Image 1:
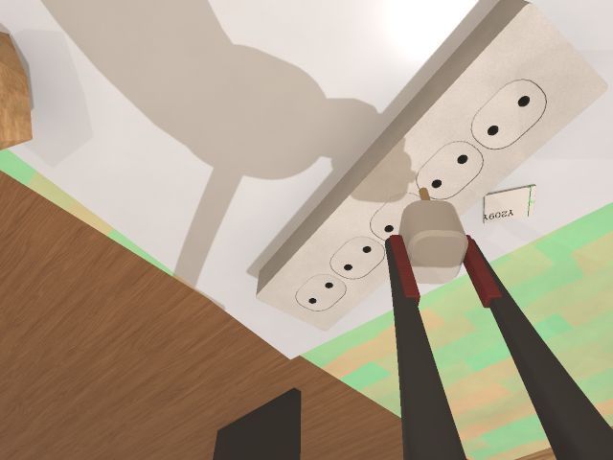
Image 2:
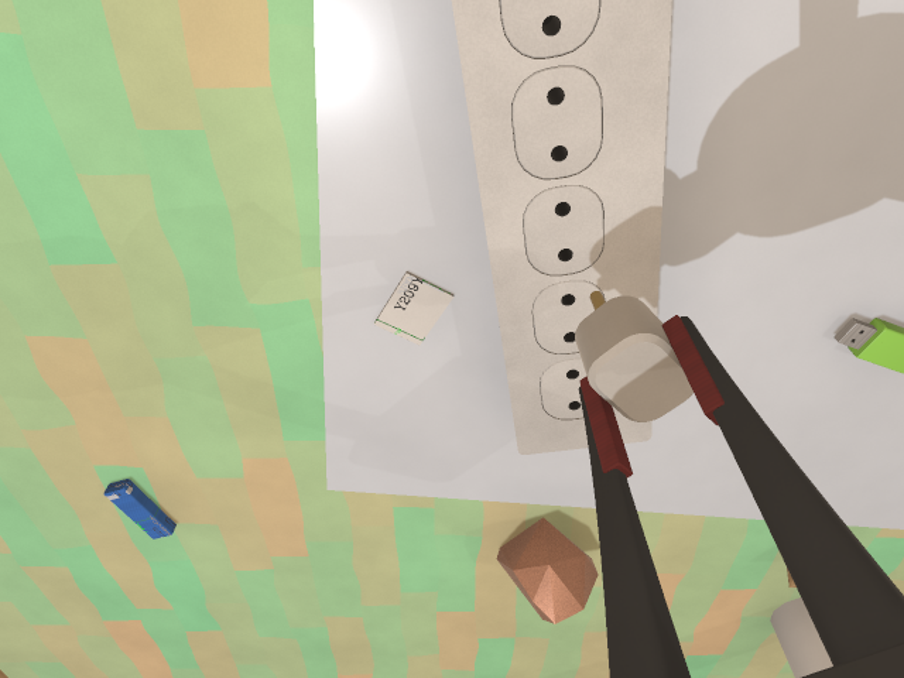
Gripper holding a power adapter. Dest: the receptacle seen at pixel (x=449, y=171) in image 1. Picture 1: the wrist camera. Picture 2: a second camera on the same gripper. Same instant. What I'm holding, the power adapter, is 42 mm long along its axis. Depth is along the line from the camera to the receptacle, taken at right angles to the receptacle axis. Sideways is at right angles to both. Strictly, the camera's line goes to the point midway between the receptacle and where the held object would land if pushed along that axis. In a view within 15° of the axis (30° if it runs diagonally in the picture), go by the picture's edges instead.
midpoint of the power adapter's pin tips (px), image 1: (419, 205)
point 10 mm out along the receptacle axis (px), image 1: (454, 180)
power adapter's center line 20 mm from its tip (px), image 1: (426, 229)
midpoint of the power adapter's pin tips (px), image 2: (612, 311)
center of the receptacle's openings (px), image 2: (569, 319)
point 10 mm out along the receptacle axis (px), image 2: (573, 333)
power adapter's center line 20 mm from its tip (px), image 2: (626, 342)
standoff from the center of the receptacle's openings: 23.4 mm
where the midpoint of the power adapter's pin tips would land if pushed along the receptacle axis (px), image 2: (599, 277)
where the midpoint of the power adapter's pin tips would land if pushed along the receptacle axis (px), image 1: (410, 182)
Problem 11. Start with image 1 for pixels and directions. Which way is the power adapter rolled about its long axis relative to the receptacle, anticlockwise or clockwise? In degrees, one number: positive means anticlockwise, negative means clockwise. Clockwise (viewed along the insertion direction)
36
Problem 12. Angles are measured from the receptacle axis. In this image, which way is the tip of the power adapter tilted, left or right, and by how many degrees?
Right, 4 degrees
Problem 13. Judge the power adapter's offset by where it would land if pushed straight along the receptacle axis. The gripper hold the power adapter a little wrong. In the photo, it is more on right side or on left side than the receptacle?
Left side
